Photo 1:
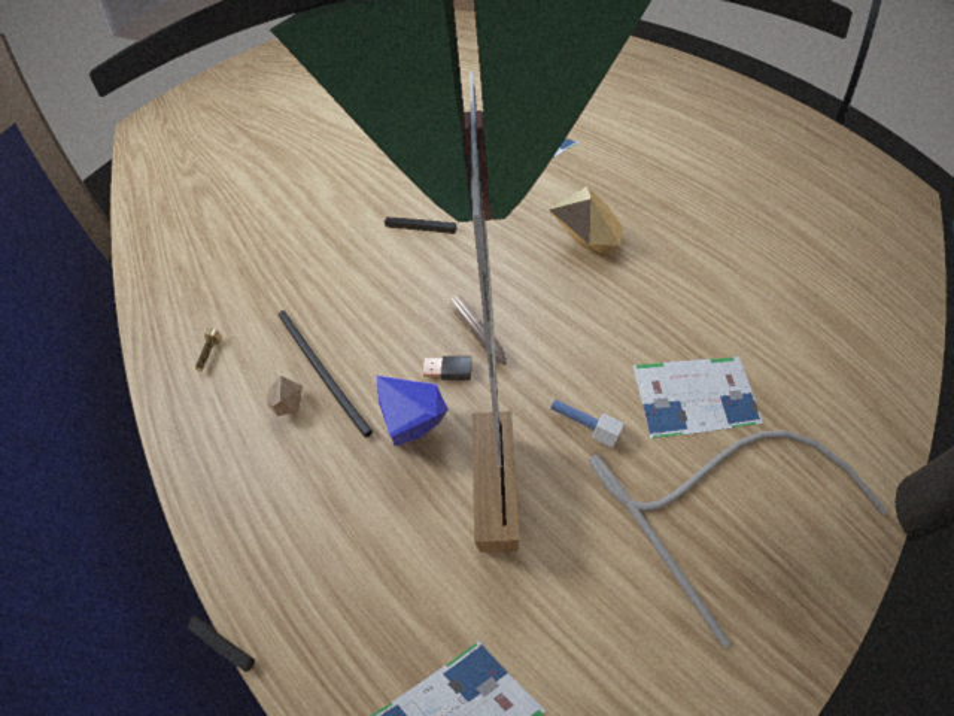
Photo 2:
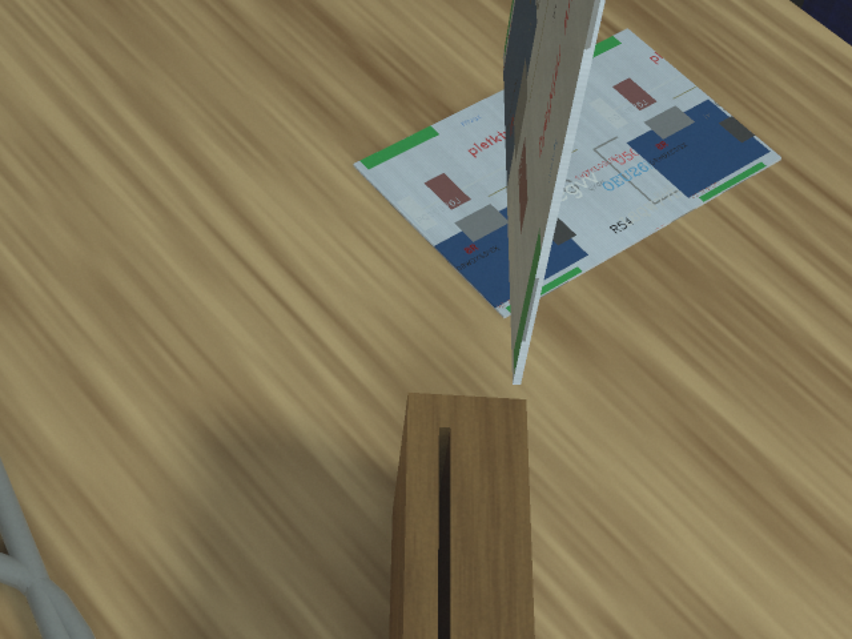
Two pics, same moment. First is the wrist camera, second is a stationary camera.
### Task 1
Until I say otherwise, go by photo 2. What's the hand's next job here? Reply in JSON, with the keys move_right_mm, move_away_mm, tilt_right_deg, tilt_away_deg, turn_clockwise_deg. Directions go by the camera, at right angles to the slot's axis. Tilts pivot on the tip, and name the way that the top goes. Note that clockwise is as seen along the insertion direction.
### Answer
{"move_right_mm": 0.0, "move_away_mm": -0.2, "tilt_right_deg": 0, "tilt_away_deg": 0, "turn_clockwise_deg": 0}
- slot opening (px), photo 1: [502, 471]
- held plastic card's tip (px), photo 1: [495, 385]
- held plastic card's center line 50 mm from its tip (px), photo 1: [486, 271]
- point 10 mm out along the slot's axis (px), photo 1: [501, 464]
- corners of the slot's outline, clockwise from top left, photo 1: [497, 422], [501, 421], [506, 525], [502, 525]
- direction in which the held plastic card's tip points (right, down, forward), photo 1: [0.08, 0.55, 0.83]
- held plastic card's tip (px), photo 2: [510, 208]
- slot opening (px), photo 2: [444, 566]
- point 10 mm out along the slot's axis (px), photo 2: [450, 534]
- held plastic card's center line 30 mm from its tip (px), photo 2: [546, 19]
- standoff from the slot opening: 85 mm
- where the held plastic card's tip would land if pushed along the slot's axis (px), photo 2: [444, 565]
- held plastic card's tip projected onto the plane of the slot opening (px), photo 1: [502, 472]
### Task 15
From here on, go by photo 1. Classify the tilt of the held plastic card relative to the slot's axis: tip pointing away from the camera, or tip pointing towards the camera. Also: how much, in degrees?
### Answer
0°
